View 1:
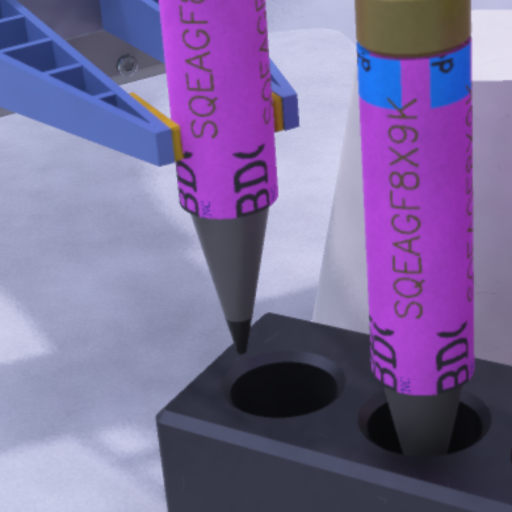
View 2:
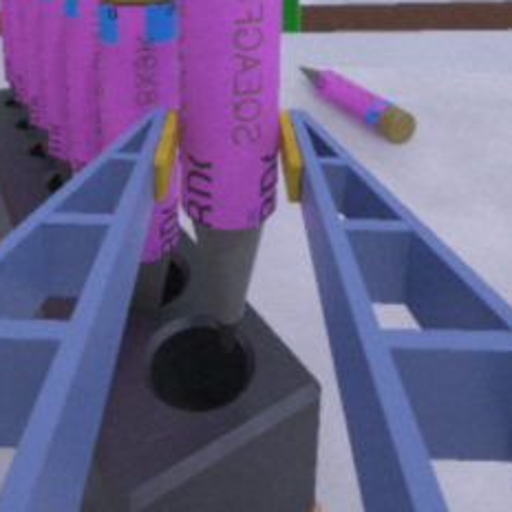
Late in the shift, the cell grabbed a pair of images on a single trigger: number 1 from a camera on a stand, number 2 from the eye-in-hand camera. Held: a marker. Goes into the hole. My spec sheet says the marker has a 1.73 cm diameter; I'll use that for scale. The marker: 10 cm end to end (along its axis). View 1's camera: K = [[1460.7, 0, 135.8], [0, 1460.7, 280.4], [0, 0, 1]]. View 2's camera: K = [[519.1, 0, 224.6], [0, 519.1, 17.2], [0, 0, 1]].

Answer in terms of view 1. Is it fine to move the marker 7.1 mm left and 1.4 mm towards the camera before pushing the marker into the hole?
No. That move goes the wrong way. Shift the marker 7.1 mm right and 1.4 mm towards the camera. Then push it straight in.
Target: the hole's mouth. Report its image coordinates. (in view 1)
(283, 383)
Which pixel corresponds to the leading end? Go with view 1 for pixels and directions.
(241, 351)
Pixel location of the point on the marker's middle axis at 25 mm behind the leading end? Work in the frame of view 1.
(231, 230)
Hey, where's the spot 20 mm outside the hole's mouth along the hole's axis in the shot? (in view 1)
(275, 288)
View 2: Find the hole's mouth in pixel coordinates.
(199, 358)
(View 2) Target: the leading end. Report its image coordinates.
(228, 348)
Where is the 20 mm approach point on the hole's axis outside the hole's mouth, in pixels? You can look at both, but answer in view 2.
(199, 271)
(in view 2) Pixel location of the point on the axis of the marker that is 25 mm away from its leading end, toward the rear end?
(228, 232)
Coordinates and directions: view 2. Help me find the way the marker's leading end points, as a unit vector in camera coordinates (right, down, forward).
[0.00, 0.98, 0.21]
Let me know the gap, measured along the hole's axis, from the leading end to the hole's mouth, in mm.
6.6
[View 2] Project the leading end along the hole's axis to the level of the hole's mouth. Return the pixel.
(227, 377)
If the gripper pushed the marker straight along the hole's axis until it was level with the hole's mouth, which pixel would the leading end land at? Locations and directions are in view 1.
(244, 382)
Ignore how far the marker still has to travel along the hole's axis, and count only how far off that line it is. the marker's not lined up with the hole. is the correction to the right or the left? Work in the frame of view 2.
to the left
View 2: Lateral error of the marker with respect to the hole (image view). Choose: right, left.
Right
